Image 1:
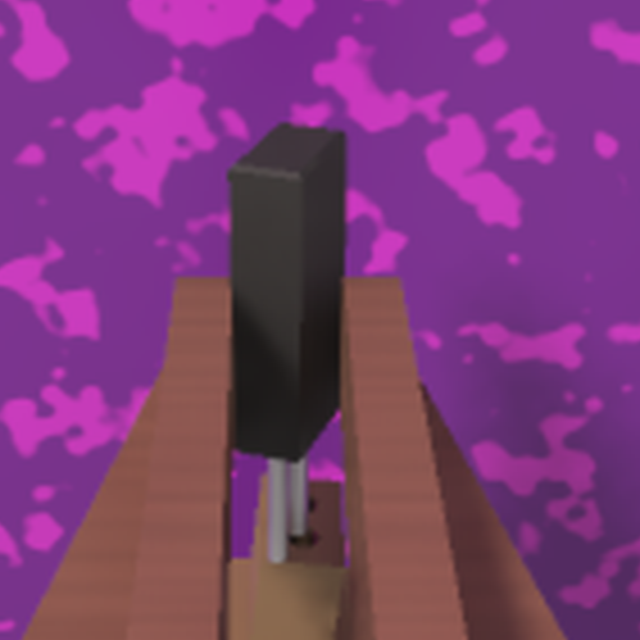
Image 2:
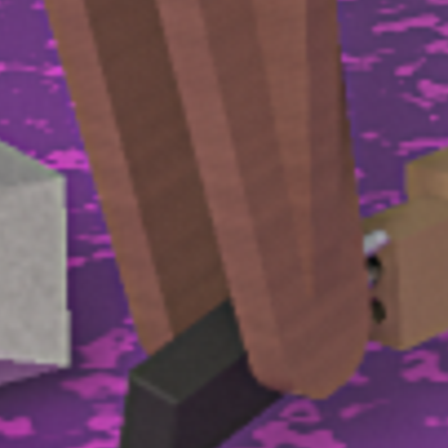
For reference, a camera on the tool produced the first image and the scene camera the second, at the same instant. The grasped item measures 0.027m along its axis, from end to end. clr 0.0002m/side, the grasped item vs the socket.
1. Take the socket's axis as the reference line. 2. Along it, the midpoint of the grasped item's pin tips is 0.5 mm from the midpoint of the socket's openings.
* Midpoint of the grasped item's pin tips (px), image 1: (287, 543)
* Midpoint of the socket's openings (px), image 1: (302, 519)
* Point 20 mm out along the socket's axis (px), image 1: (339, 260)
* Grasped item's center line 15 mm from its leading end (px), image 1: (288, 330)
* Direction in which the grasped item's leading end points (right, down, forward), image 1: [0.00, 0.90, 0.43]
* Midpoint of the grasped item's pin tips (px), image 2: (377, 255)
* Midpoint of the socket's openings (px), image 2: (373, 288)
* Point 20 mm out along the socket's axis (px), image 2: (178, 374)
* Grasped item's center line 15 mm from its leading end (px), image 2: (252, 350)
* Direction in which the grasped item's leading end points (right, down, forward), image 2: [0.47, -0.43, 0.77]
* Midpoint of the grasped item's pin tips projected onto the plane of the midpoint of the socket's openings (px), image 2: (381, 253)
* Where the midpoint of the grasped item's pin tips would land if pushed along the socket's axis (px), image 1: (286, 548)

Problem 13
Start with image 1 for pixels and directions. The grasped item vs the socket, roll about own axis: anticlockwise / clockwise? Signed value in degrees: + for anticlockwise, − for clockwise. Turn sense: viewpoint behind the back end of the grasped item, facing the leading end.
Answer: -21

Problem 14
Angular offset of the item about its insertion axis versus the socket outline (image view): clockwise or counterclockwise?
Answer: clockwise

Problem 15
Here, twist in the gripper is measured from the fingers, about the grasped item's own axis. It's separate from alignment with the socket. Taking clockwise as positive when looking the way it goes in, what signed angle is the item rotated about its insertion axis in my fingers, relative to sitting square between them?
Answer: 21°

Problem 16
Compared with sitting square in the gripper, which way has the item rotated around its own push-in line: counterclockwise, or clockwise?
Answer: It has rotated clockwise, by 21 degrees.

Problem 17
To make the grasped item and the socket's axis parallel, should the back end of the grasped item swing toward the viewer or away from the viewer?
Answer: Toward

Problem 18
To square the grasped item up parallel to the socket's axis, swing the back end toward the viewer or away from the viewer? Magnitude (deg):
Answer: 8 degrees toward

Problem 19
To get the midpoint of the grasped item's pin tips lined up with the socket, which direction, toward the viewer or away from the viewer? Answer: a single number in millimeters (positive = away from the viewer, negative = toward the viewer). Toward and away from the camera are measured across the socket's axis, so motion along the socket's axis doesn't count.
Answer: +3.1

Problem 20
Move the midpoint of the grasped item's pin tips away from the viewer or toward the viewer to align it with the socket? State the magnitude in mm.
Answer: 3.1 mm away

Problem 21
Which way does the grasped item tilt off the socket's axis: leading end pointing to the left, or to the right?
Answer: Right

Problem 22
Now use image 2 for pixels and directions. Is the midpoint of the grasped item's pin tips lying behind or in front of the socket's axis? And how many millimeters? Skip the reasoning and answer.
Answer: 2.4 mm in front

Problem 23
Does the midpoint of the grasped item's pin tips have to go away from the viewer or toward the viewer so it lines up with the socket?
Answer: Away
